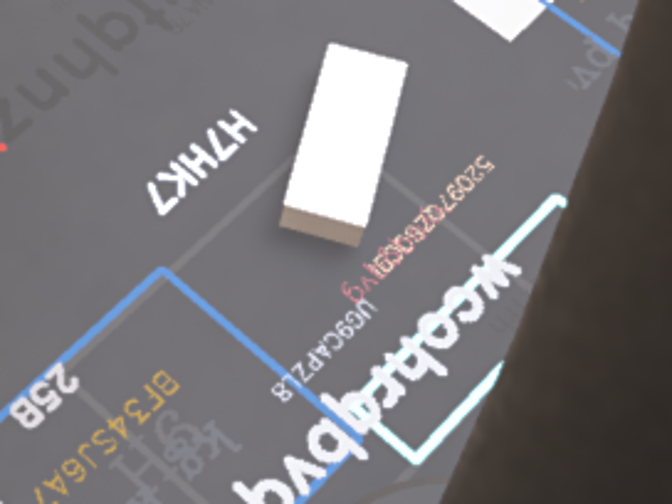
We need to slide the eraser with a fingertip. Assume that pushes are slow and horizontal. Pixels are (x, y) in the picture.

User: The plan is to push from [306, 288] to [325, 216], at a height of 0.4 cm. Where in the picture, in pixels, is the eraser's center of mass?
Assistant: [343, 143]

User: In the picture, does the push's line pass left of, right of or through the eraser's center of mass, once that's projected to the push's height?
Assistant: Through it

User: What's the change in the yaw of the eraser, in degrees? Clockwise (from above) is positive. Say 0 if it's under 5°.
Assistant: 0
